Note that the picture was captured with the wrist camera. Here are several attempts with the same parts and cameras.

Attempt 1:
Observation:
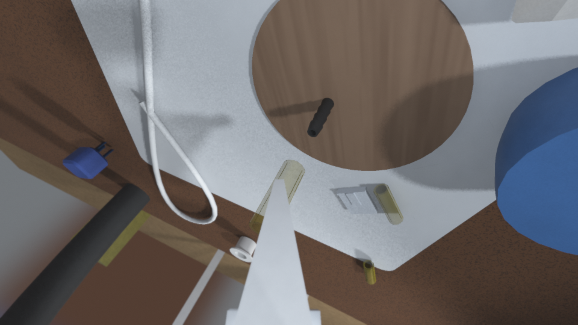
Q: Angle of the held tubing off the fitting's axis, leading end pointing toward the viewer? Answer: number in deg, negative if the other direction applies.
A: 0
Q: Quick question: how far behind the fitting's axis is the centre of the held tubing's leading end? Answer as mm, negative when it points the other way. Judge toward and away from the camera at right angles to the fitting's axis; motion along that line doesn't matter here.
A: 0.0
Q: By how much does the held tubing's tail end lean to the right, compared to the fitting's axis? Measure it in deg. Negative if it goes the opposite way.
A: 0
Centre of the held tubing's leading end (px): (294, 167)
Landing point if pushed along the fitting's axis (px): (312, 132)

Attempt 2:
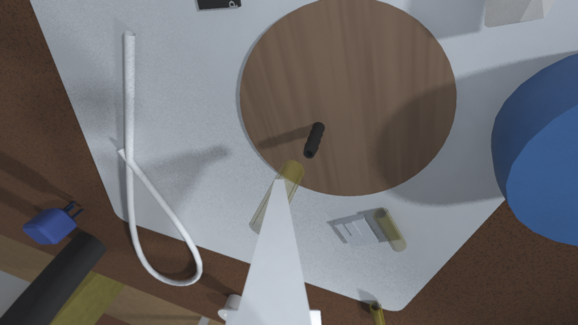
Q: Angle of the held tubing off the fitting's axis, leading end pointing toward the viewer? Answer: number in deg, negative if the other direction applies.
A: 12
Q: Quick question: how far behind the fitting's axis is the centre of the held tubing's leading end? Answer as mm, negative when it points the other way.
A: -0.9
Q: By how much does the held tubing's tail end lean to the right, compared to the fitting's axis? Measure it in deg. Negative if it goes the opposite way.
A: -4
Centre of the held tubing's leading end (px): (294, 167)
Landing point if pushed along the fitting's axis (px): (301, 149)
